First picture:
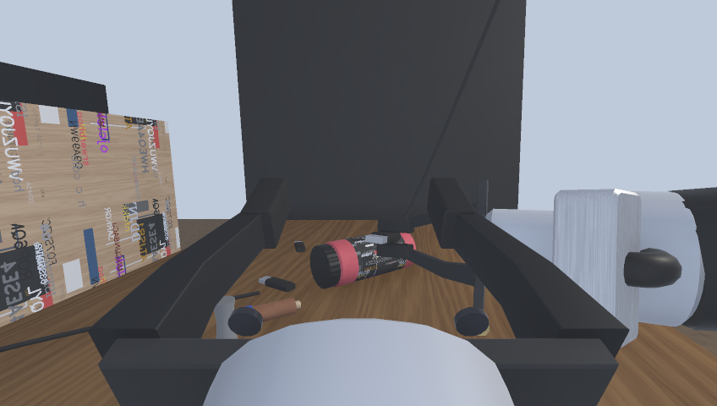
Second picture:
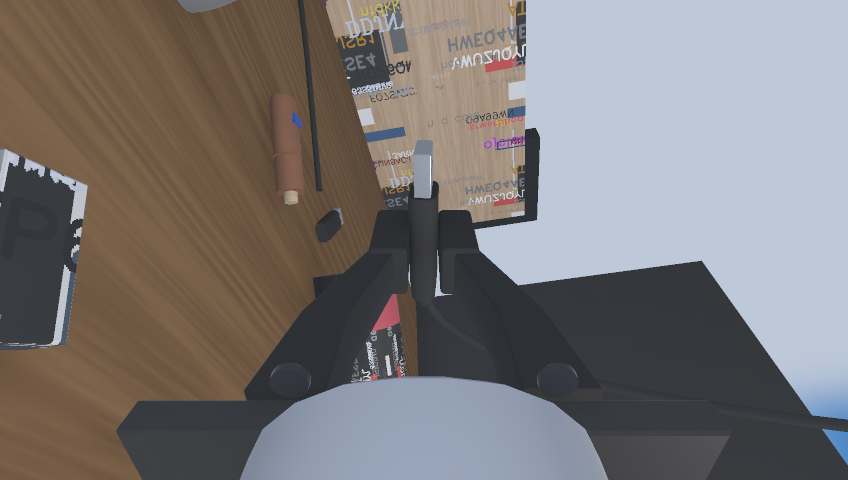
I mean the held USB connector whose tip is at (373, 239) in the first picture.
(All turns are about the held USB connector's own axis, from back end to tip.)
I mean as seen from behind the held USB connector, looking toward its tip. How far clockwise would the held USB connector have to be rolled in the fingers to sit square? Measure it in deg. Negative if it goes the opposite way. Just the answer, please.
4
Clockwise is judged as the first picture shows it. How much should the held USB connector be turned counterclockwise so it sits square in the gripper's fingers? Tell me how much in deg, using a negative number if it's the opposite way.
4
